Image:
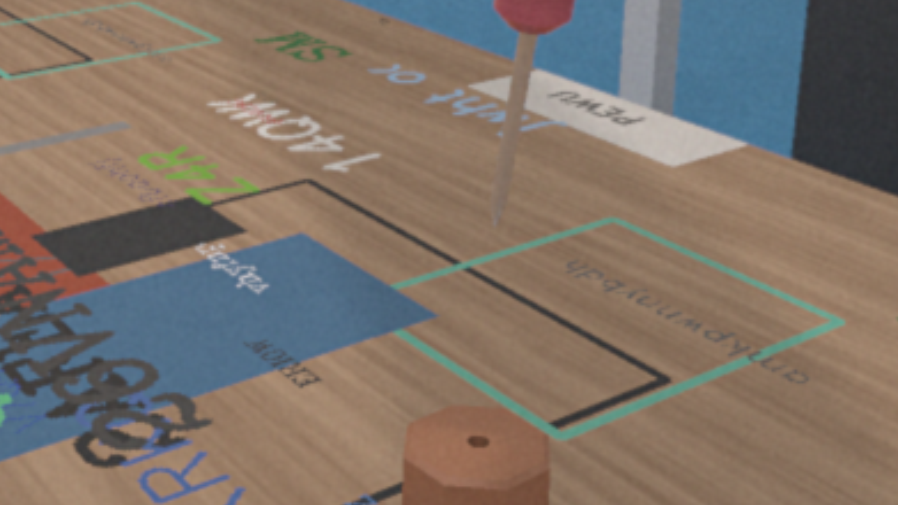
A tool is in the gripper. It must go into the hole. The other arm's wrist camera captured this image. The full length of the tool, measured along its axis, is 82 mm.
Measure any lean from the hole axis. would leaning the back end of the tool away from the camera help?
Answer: yes
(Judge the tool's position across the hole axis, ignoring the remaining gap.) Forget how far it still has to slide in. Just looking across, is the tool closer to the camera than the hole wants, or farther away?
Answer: farther away
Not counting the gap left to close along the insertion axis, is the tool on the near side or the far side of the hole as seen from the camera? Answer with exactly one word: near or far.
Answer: far
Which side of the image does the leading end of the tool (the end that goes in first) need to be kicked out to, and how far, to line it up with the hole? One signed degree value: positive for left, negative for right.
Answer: -7°
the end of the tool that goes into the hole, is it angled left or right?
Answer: left
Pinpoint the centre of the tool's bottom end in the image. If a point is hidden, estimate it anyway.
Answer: (494, 225)
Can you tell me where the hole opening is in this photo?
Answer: (478, 441)
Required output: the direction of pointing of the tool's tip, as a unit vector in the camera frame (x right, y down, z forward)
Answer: [-0.09, 0.90, 0.43]
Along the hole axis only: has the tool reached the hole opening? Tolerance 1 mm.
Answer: No
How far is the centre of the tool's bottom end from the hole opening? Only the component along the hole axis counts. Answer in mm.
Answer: 29 mm
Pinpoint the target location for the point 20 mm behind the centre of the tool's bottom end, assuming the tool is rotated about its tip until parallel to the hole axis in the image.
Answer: (500, 78)
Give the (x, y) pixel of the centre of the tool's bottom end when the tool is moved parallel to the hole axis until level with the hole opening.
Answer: (486, 421)
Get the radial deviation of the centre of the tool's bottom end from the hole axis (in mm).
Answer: 5
